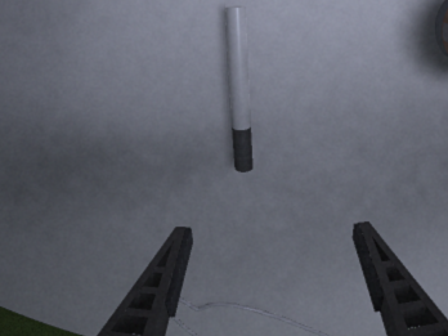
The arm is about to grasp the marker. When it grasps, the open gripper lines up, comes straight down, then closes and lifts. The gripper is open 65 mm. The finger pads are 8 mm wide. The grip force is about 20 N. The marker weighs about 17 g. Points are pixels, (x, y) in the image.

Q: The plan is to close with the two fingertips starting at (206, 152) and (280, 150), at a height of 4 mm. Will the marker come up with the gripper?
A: Yes
